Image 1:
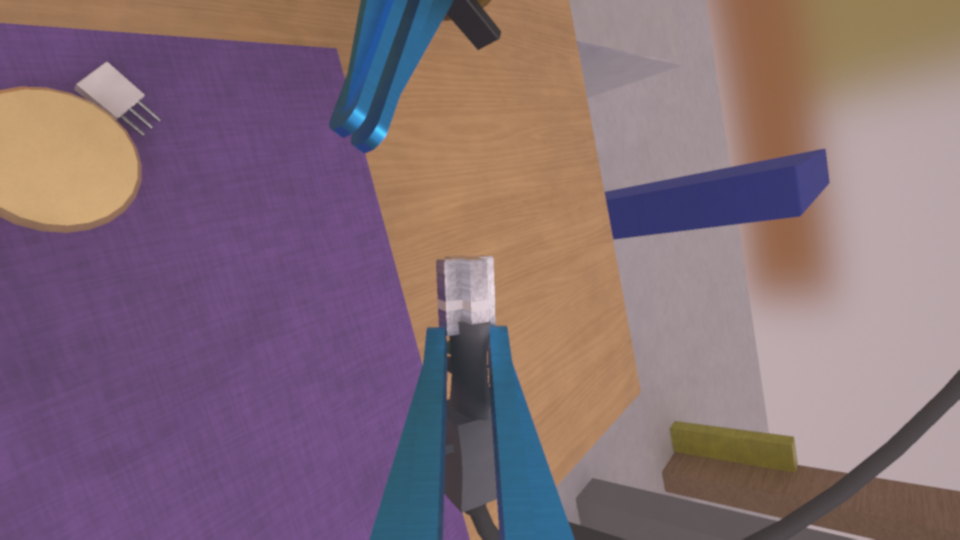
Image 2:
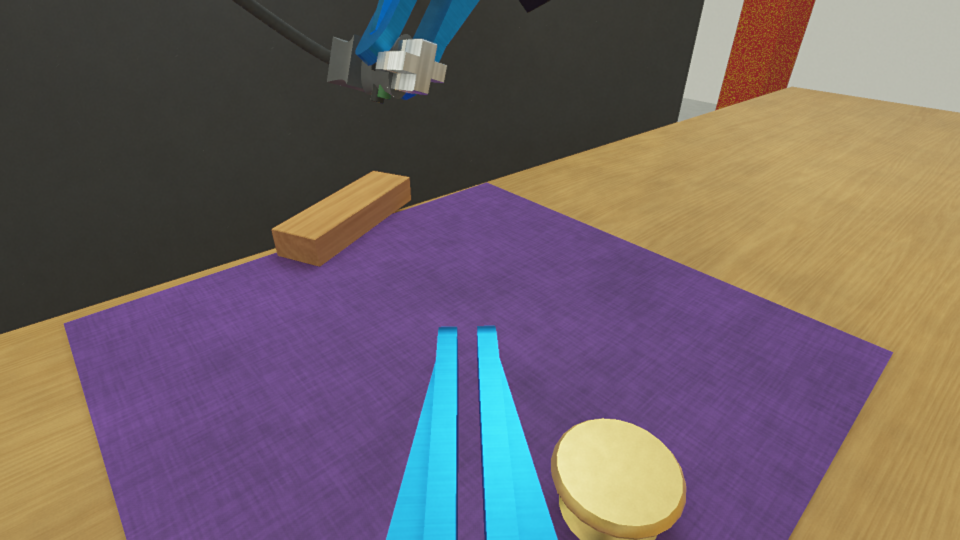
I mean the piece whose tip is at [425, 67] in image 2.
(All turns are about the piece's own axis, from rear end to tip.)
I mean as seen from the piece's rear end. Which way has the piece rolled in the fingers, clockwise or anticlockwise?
Clockwise

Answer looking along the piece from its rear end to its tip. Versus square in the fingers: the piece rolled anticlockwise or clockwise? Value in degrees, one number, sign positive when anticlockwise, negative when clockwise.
-28

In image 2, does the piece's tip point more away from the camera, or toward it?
Toward

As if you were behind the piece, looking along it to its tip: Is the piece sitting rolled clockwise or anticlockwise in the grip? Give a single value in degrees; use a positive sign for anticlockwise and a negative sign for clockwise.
-28

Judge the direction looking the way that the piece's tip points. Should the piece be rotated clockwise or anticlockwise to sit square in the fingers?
Anticlockwise
